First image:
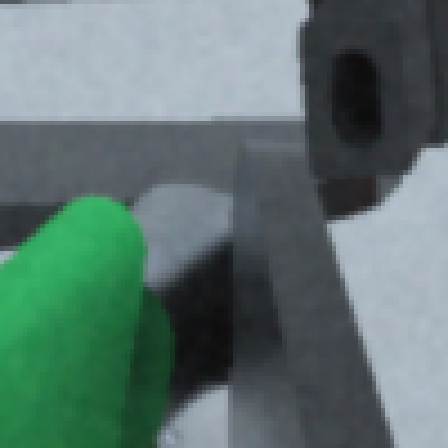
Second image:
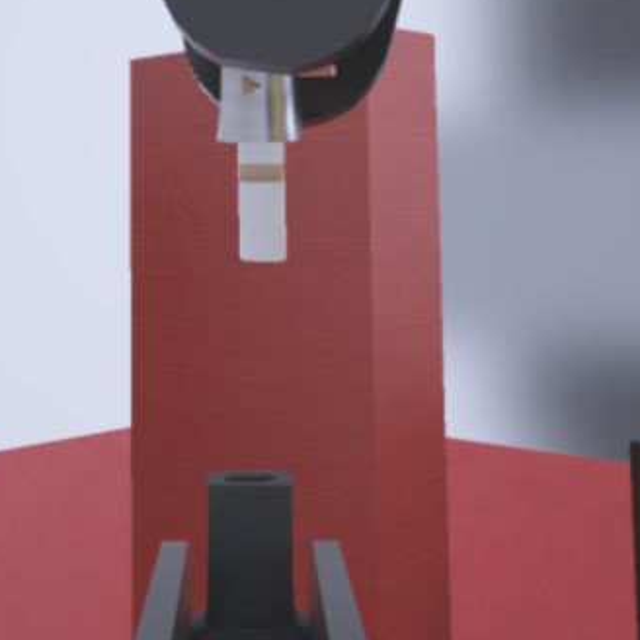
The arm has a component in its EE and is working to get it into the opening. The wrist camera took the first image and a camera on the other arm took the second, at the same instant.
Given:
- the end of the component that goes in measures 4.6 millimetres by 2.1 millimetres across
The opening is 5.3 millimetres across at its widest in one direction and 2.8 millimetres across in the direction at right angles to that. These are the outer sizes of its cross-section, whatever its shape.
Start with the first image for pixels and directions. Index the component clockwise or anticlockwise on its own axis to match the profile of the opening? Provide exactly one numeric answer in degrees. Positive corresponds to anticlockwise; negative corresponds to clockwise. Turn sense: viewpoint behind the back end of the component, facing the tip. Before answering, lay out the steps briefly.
Across its tip, its midline runs from (266, 215) to (307, 227)
Matched to the opening, that would run from (265, 221) to (308, 221)
So it's rolled about 15° clockwise
Answer: +15
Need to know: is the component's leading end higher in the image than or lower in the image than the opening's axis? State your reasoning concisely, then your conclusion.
Tip at (286, 221), opening at (354, 100)
Gap along the axis ≈ 21.5 mm
Pushed straight in, it lands at (346, 127)
Its miss has a component of 28.1 px toward the bottom of the picture
Scale that way ≈ 18.64 px/mm
Offset = 28.1 / 18.64 = 1.5 mm
Answer: Lower
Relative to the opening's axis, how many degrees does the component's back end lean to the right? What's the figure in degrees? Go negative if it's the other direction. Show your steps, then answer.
Tip at (286, 221)
30 mm back along its center line: (29, 400)
If it were straight, that would be at (163, 415)
The difference has a component of 137.5 px to the left
At about 26.08 px/mm, that's 137.5 / 26.08 = 5.3 mm
Its back end leans asin(5.3 / 30) = 10° that way, so its tip points to the right
Answer: -10
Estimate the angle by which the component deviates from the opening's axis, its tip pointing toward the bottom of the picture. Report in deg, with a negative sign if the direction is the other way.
0
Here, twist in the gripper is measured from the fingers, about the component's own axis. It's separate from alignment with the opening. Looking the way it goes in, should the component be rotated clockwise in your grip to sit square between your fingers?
No
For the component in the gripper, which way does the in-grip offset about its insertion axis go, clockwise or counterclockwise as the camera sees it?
clockwise
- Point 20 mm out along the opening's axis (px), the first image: (301, 182)
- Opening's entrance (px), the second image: (249, 478)
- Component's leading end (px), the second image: (263, 258)
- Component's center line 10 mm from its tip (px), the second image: (261, 159)
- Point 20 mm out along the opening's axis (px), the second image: (248, 273)
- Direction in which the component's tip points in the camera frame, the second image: [0.02, 1.00, 0.09]
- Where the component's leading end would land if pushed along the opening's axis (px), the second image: (264, 479)
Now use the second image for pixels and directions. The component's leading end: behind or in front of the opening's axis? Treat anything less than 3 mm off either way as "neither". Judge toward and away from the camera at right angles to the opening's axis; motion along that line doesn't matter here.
neither
